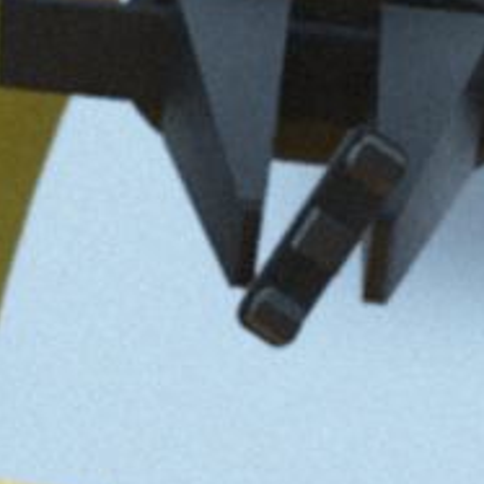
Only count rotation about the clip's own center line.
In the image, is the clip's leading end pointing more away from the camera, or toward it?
toward
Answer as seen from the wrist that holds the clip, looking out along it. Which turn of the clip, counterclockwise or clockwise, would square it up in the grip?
clockwise
